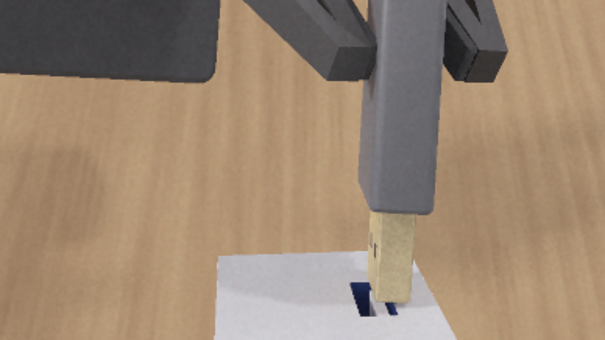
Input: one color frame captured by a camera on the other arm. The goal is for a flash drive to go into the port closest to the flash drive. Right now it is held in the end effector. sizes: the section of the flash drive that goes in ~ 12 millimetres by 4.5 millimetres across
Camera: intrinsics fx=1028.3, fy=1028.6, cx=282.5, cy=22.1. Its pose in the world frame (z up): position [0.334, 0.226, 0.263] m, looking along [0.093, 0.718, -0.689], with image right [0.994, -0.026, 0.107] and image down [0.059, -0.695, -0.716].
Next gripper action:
Tilt the flash drive's back end 3.8° to the left and 3.2° nearer to the camera, pivoting on its tip. Turn it 2.2° anticlockwise, as seen from its back end. Move the flash drive 2 mm to the left and 2 mm nearer to the camera. Then guide it straight in.

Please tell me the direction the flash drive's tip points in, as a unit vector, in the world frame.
[0.01, -0.66, -0.75]

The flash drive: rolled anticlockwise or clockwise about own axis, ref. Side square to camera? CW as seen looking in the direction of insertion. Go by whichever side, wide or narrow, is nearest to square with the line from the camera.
Anticlockwise

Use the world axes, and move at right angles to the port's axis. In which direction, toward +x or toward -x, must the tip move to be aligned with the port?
-x

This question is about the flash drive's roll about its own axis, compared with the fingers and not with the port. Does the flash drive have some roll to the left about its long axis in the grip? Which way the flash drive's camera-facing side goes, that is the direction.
Yes

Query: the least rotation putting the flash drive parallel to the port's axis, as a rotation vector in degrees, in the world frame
[2, -3, 3]

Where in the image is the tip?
[387, 288]

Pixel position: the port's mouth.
[372, 298]

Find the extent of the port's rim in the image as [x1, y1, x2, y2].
[348, 281, 398, 316]

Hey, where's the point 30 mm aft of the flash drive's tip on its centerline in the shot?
[401, 61]

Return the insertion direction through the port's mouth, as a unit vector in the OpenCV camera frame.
[0.02, 1.00, 0.09]

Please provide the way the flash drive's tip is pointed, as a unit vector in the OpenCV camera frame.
[-0.06, 1.00, 0.04]

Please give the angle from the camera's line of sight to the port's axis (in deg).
69.6°

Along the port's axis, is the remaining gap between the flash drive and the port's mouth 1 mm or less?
Yes

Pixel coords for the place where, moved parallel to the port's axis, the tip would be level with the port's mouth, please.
[387, 292]
